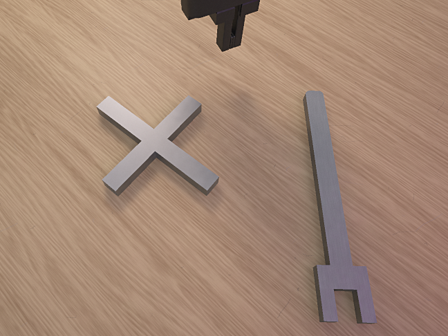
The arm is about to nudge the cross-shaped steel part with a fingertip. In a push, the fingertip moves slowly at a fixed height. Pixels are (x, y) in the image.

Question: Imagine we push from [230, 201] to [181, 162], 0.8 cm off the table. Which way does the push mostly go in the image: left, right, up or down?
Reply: left

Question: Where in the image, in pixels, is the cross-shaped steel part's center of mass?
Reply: [155, 143]

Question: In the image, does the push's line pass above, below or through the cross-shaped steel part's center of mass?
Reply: Through it

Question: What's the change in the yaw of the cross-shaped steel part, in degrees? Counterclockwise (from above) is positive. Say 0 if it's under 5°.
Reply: 0
